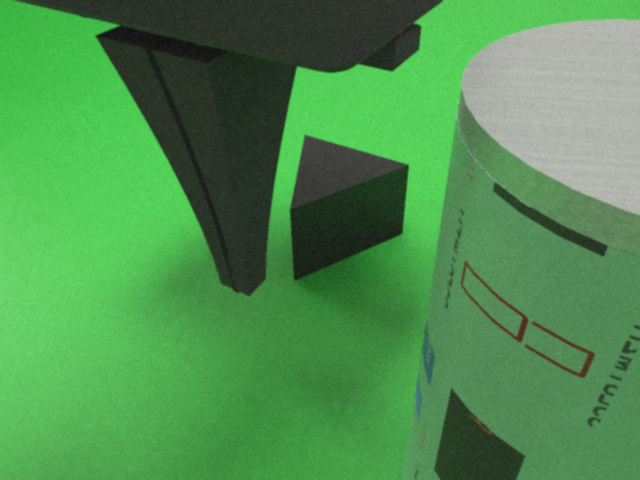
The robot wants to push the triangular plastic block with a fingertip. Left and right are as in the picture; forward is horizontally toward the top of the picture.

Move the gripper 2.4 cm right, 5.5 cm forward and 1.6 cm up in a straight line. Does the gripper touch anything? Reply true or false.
true
